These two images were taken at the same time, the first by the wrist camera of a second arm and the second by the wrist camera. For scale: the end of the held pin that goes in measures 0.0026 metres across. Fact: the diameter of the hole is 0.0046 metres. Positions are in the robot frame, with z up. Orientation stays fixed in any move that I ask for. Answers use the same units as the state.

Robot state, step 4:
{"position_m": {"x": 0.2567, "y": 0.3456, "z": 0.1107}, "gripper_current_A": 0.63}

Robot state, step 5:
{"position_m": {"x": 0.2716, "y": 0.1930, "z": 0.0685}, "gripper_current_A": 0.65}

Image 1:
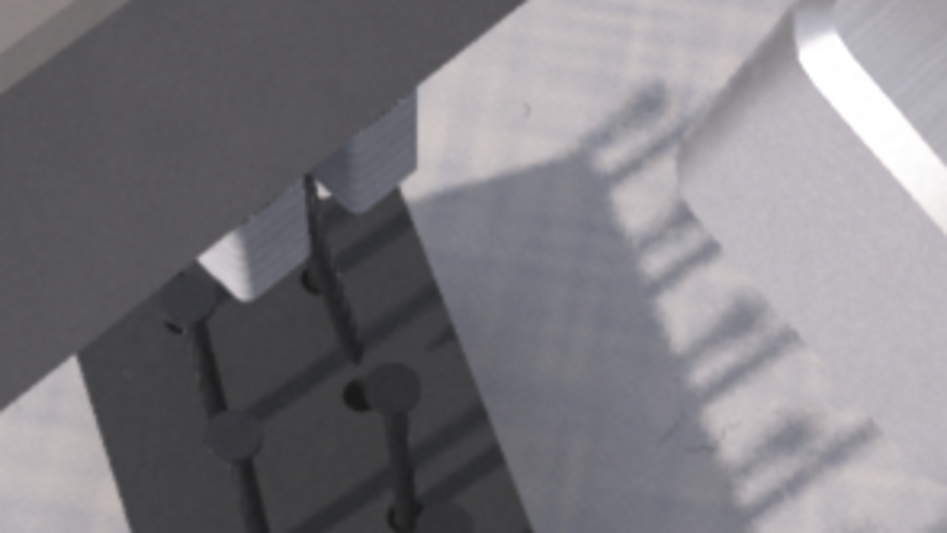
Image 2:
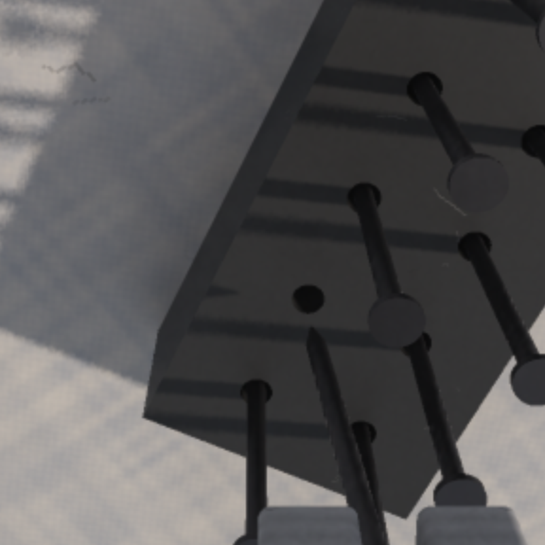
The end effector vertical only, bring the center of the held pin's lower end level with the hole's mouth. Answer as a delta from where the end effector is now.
{"x": 0.0000, "y": 0.0000, "z": -0.0071}
